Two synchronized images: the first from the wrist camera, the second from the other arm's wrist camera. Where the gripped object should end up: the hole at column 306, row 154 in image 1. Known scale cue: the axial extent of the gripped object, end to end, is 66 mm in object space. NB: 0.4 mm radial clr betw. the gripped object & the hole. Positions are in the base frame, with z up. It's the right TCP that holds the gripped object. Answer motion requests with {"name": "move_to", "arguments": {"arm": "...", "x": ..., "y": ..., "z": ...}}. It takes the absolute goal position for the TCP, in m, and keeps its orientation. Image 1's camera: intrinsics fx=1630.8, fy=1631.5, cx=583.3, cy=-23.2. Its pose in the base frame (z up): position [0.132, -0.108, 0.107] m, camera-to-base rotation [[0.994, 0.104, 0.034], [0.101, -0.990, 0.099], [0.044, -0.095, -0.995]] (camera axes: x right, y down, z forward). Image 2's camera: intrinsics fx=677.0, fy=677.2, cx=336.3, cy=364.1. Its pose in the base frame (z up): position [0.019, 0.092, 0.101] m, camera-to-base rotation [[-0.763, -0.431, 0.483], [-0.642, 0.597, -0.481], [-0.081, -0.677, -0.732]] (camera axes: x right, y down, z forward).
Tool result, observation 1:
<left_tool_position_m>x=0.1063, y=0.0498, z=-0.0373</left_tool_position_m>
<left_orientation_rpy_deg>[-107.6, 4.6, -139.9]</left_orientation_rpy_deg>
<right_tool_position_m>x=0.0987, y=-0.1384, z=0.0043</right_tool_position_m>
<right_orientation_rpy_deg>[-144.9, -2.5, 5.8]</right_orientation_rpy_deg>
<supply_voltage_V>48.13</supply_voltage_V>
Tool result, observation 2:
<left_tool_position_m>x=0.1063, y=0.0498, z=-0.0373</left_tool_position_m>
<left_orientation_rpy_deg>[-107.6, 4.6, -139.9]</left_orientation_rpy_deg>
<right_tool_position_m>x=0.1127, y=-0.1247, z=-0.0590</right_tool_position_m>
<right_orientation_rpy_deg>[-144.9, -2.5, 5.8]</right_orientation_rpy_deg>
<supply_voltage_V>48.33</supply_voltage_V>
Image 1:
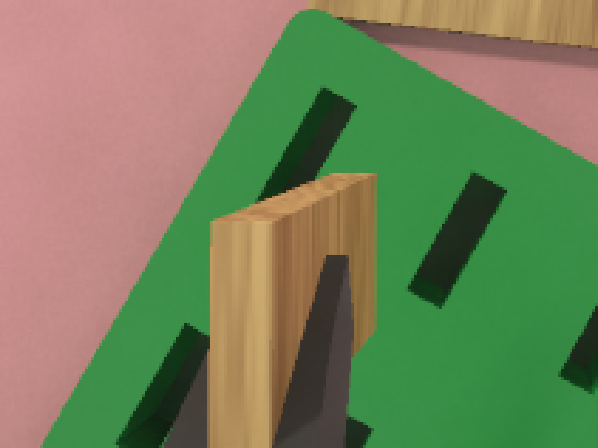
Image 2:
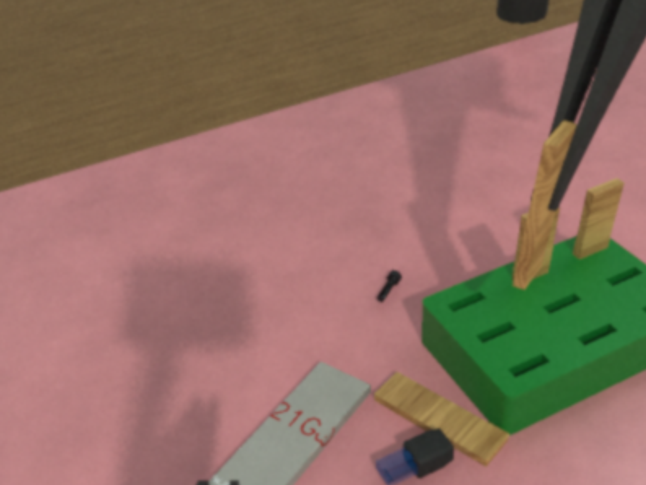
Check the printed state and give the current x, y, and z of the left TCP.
x=0.1063, y=0.0498, z=-0.0373

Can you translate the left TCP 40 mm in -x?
{"name": "move_to", "arguments": {"arm": "left", "x": 0.0663, "y": 0.0498, "z": -0.0373}}
